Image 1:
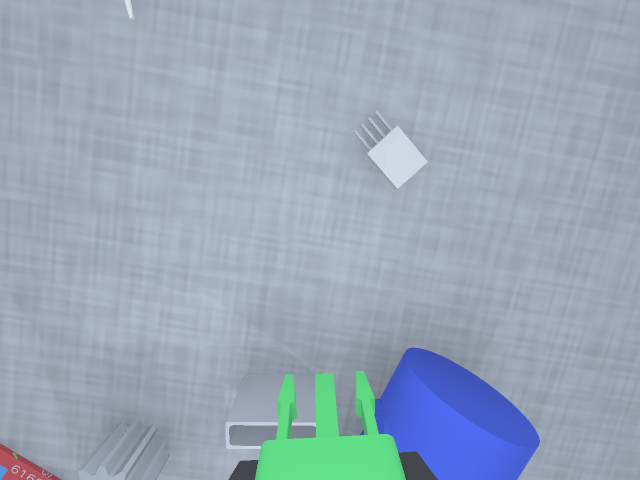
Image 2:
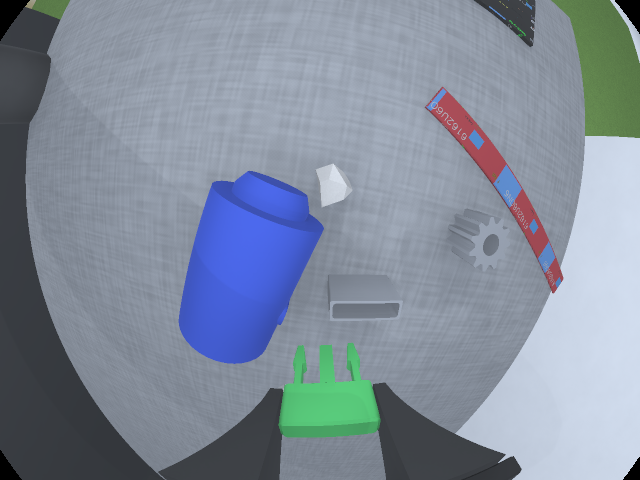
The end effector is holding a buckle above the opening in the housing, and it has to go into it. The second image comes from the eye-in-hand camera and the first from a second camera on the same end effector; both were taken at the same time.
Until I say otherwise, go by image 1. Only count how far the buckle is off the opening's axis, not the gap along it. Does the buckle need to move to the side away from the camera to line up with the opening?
Yes
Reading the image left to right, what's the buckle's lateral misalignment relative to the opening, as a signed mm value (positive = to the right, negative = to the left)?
+16 mm
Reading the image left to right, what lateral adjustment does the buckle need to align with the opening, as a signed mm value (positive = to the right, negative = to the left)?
-16 mm
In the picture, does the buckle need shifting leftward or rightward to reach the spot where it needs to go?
It needs shifting leftward.
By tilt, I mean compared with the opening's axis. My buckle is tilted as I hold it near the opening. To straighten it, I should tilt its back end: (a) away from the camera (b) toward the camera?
b
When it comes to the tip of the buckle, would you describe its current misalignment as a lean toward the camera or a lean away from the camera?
Toward
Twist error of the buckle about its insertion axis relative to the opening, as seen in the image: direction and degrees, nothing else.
counterclockwise 4°
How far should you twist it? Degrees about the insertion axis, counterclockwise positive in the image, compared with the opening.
-4
